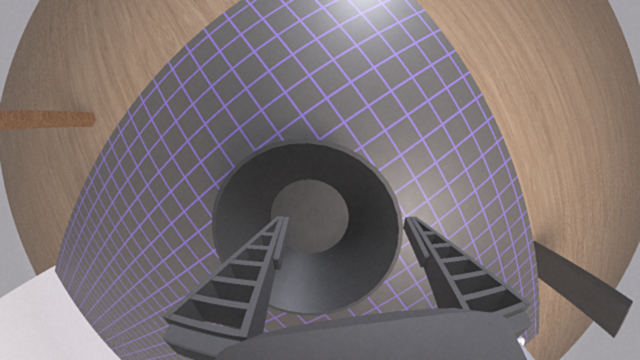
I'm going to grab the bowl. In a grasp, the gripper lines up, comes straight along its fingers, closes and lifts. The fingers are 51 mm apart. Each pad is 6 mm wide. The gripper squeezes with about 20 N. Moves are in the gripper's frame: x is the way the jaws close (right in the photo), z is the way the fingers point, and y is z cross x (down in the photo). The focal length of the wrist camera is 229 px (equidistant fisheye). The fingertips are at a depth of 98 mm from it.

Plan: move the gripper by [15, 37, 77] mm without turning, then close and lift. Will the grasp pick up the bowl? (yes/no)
no

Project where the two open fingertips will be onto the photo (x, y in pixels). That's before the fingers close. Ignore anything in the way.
[325, 205] and [387, 205]

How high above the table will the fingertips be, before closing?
41 mm
